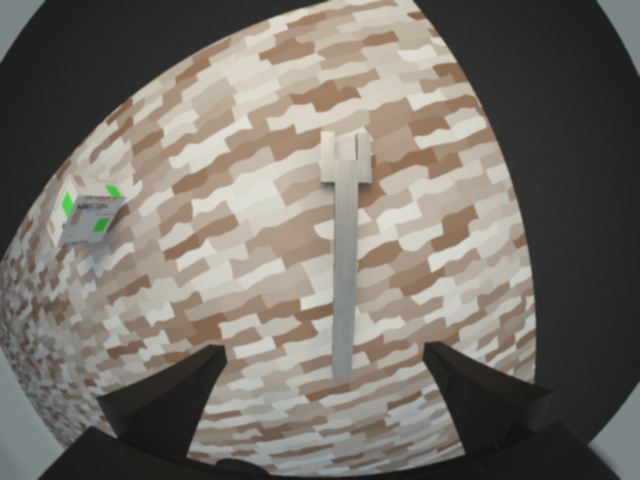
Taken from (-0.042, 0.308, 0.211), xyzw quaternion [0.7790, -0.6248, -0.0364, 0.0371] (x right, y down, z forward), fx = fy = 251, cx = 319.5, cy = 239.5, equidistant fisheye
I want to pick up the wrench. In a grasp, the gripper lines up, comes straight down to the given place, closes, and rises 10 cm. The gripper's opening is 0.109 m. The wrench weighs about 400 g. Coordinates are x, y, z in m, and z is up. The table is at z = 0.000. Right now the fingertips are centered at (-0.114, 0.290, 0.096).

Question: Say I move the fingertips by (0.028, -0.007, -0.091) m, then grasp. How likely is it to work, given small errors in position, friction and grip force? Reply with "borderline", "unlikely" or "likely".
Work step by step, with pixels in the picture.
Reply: Open fingertips: (275, 273) and (401, 270)
Their height above the table: 0.005 m
Way in: clear.
The fingers overlap it by 0.006 m from their tips.
Width at the pads: 0.019 m
Once gripped, the pads press on it head-on.
Weight: about 400 g
Center of mass: (345, 253), 0.016 m horizontally from the middle of where it's gripped
The pads can hold that.
Answer: likely
